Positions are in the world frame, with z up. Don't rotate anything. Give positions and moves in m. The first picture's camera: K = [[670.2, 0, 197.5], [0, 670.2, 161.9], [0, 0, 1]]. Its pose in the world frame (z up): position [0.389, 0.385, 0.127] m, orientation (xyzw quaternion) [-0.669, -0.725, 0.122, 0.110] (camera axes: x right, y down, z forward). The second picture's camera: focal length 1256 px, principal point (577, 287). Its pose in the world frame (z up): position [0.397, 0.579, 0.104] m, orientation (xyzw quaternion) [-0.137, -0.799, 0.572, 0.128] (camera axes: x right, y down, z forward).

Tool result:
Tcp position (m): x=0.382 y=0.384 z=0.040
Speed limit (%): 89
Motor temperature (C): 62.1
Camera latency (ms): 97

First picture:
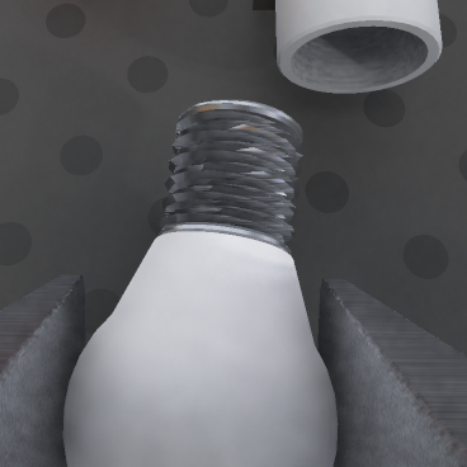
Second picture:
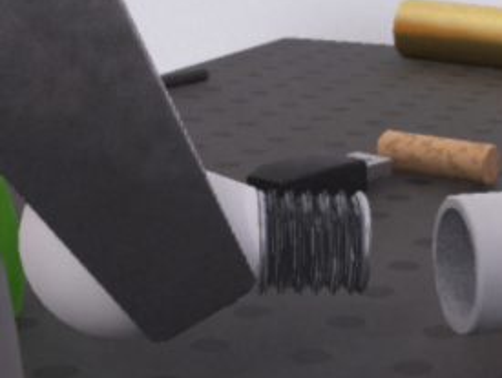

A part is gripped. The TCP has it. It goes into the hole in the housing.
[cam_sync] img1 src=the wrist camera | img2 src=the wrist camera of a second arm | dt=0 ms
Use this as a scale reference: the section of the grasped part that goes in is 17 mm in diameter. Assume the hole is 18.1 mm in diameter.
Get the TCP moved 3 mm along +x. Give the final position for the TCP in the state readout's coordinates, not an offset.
x=0.385 y=0.384 z=0.040
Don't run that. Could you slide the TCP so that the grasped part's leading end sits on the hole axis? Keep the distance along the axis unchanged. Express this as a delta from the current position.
x=-0.001 y=0.016 z=0.000
